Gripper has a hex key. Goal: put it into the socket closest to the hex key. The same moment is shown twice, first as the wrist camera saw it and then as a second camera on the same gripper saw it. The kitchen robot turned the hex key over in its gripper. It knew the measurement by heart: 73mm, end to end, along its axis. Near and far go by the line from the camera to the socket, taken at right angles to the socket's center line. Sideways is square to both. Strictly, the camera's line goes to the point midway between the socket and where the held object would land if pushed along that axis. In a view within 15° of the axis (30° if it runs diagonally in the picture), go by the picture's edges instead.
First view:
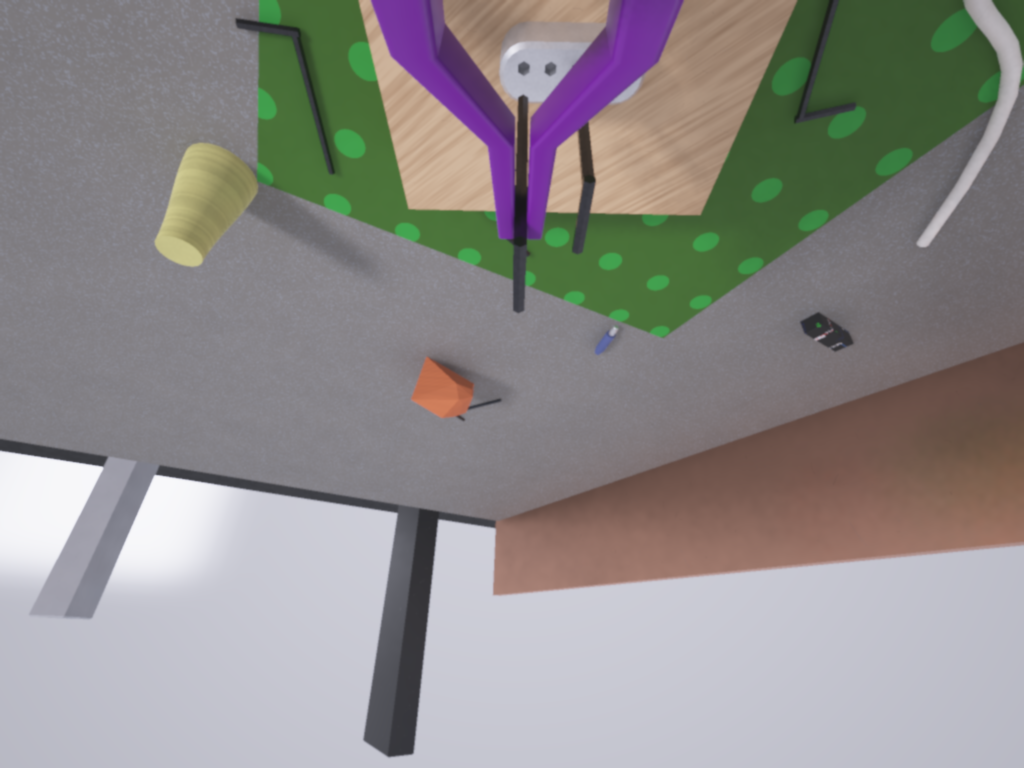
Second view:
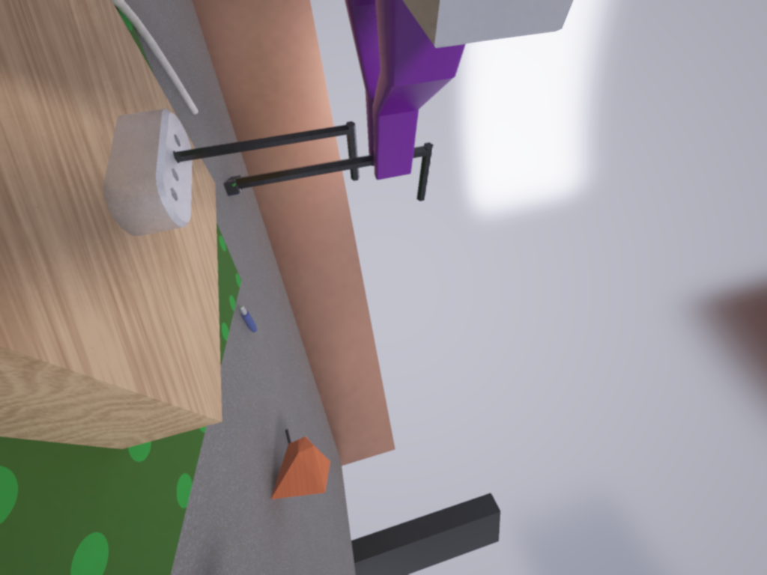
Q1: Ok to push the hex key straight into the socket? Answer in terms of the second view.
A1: Yes. It's lined up and straight, so guide it straight in.
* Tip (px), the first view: [523, 100]
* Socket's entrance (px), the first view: [523, 68]
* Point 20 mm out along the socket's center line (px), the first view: [523, 98]
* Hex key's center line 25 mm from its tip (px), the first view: [522, 143]
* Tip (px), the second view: [236, 183]
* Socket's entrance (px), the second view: [174, 194]
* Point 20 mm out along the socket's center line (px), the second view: [234, 183]
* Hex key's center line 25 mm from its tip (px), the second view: [308, 171]
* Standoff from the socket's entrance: 21 mm
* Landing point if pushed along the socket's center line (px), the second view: [174, 194]
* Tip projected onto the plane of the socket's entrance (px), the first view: [523, 69]

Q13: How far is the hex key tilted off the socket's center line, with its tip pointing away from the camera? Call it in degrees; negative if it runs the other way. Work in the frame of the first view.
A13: -0.2
